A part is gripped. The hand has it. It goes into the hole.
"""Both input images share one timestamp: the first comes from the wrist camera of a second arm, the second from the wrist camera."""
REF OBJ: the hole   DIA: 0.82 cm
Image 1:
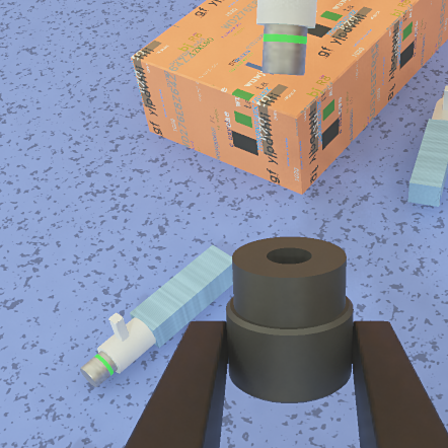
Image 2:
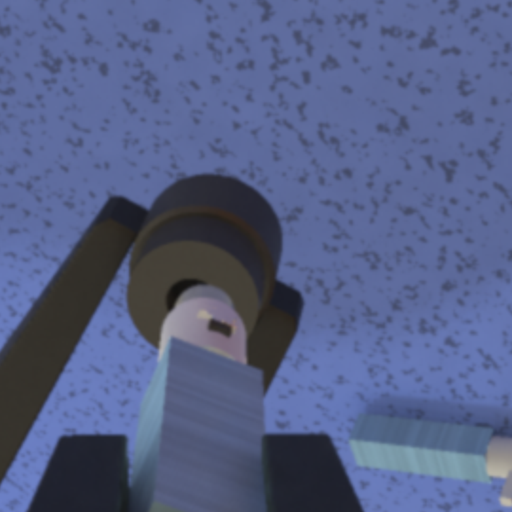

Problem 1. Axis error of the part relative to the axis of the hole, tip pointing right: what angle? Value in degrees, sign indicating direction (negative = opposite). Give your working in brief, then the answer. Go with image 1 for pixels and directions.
Tip at (283, 74)
10 mm back along its center line: (286, 15)
If it were straight, that would be at (282, 15)
The difference has a component of 3.9 px right
At about 5.7 px/mm, that's 3.9 / 5.7 = 0.7 mm
Its tail end leans asin(0.7 / 10) = 4° that way, so its tip points left
So: -4
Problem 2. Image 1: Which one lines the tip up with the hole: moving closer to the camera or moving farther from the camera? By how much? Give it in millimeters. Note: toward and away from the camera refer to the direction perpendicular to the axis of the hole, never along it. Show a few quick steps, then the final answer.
Image 1: tip at (283, 74), hole at (289, 255)
Image 2: tip at (204, 312), hole at (192, 302)
Let g be the gap along the axis, d the offset away from image 1's camera, and s the offset to the right in image 1
s ≈ -0.8 mm
In image 1 it looks 32.6 mm out along the axis: 0.93 g + 0.36 d = 32.6
In image 2 it looks 0.7 mm out along the axis: 0.47 g - 0.87 d + 0.16 s = 0.7
Solving: g = 29.3 mm, d = 14.9 mm
So: Closer, 14.9 mm
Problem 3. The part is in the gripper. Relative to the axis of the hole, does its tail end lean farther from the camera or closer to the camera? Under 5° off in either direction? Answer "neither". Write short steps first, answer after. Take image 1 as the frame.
If it were straight, the part would be seen about 82° from end-on
It's seen about 90° from end-on
Its tail end leans 90 - 82 = 8° farther from the camera, so its tip points closer to the camera
So: Farther
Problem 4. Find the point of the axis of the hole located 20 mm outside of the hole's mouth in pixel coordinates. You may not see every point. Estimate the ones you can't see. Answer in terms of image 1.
(288, 143)
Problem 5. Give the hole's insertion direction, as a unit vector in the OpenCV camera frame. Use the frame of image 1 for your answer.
[0.01, 0.91, 0.42]
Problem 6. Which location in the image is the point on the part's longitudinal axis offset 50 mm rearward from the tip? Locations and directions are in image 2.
(195, 506)
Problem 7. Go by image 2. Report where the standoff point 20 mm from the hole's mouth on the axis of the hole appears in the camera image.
(170, 366)
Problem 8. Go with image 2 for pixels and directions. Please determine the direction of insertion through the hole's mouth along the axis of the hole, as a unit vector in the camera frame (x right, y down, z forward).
[0.14, -0.51, 0.85]
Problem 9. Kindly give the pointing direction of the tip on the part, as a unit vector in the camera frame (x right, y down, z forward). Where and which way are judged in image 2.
[0.01, -0.43, 0.90]
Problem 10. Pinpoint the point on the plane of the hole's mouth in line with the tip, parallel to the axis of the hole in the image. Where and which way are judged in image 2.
(232, 222)
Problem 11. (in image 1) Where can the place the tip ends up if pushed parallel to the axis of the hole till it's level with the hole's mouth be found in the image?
(284, 228)
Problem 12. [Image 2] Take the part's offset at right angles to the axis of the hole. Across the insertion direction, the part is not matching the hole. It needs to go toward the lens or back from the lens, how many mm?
Back from the lens, 14.8 mm.
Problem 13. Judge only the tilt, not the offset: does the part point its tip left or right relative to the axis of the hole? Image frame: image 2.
Left
